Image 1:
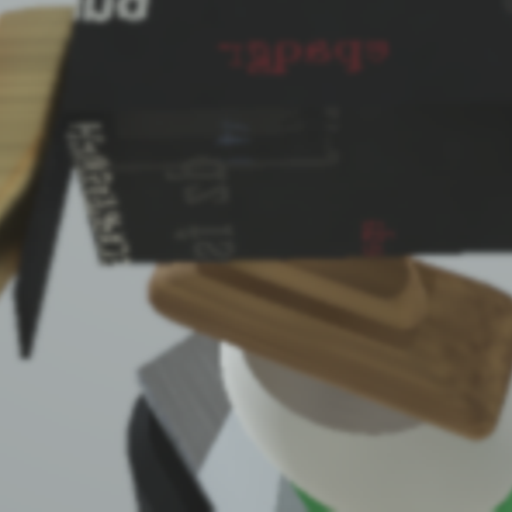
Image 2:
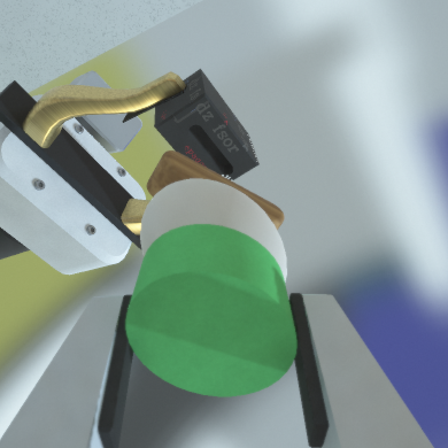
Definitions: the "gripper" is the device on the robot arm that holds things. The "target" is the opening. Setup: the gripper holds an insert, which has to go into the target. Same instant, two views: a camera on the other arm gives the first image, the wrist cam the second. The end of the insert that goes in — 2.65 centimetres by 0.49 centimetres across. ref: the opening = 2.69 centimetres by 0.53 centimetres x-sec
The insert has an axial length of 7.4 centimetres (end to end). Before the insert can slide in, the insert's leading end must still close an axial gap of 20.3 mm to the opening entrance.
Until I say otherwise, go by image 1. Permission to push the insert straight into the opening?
Not yet. Tilt the insert's back end 12° to the left, pivoting on its leading end. Roll it 25° clockwise, as seen from its back end. Then slide it straight in.

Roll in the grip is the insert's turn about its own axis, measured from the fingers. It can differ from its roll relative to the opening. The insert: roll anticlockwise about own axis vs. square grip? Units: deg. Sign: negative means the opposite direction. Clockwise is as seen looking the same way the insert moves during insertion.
-30

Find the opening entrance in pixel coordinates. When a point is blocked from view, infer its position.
(295, 144)

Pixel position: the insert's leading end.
(298, 244)

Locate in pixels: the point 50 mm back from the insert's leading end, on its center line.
(386, 412)

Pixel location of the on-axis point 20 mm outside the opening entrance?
(298, 242)

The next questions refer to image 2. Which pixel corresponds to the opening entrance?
(211, 151)

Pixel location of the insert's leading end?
(217, 180)

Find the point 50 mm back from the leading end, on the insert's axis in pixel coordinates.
(214, 263)

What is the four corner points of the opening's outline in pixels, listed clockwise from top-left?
(186, 130), (197, 122), (235, 170), (224, 177)

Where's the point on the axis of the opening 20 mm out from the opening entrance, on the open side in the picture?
(216, 179)

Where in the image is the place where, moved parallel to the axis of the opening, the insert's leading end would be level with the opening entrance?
(211, 151)

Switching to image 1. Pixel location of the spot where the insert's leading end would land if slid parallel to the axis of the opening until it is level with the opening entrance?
(295, 144)

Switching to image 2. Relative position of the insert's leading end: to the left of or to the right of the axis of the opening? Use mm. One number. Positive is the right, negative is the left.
0.0
